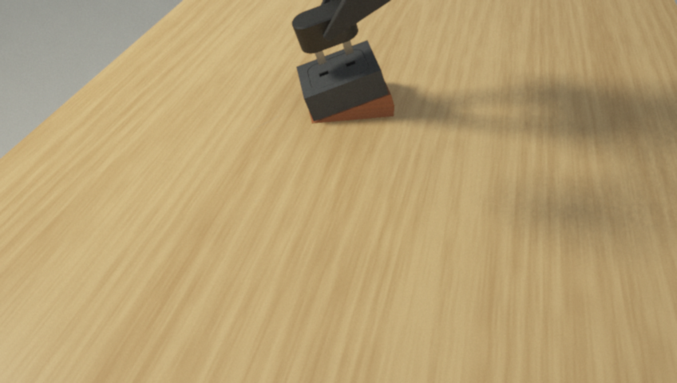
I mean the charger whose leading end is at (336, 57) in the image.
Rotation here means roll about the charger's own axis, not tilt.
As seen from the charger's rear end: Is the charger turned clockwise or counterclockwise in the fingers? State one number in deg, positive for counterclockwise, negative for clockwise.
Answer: 0.0
